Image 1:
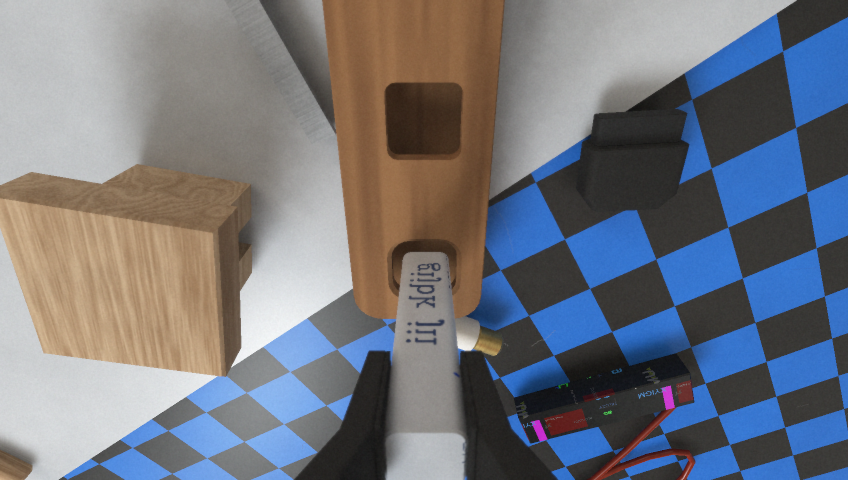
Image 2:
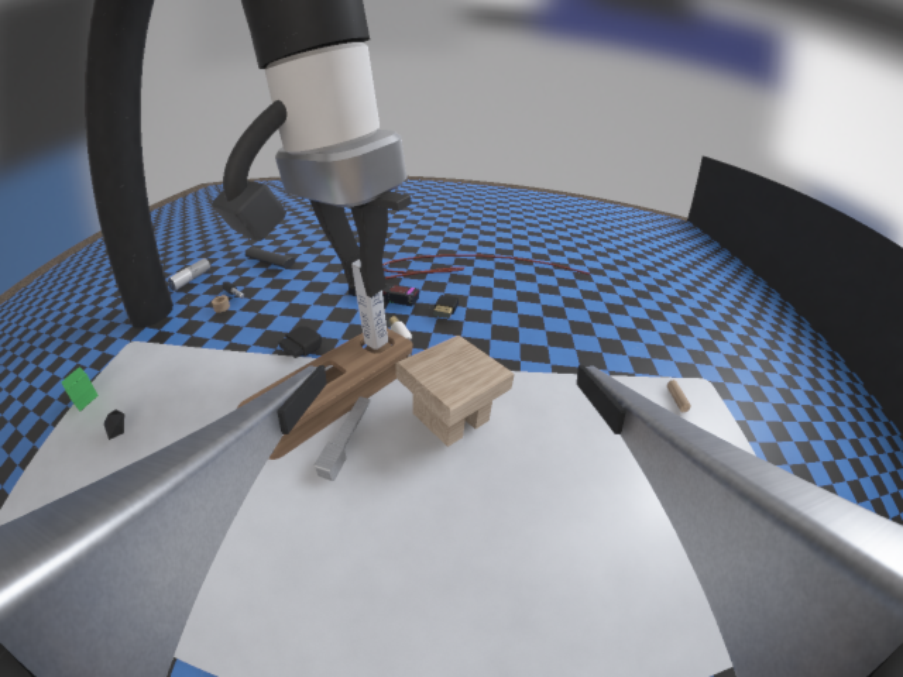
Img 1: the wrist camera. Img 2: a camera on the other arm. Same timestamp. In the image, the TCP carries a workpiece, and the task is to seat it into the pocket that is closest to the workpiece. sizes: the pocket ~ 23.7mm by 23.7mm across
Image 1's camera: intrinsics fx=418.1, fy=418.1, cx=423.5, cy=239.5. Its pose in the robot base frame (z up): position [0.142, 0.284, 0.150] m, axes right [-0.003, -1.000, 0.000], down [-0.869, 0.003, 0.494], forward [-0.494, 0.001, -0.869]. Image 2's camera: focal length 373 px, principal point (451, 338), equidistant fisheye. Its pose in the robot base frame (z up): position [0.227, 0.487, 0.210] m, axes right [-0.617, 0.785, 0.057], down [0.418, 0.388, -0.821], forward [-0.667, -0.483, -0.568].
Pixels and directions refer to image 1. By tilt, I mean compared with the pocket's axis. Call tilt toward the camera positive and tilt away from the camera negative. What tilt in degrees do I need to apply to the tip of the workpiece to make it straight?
+5.1°

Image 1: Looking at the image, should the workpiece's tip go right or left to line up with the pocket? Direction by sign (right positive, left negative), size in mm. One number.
-0.4

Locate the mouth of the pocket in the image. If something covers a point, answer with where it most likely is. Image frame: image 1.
(424, 271)

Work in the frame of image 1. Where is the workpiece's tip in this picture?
(425, 271)

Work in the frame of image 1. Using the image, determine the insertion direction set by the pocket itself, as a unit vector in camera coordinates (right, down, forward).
[0.00, -0.49, 0.87]

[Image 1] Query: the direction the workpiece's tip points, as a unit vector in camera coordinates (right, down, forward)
[0.00, -0.41, 0.91]

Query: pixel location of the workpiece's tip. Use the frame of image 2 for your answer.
(376, 342)

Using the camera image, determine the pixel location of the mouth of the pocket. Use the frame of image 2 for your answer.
(377, 342)

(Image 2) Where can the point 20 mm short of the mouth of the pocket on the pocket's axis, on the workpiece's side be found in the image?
(375, 323)

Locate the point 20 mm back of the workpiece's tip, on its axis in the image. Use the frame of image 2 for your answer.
(373, 323)

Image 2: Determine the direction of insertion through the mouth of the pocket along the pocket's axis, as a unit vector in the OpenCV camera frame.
[-0.06, 0.82, 0.57]

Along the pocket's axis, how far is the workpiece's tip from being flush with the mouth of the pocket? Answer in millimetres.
0.9 mm

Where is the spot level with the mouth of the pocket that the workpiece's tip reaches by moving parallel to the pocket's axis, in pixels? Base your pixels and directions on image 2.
(376, 342)

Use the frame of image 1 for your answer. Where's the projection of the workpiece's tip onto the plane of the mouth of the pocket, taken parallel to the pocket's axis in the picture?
(425, 270)
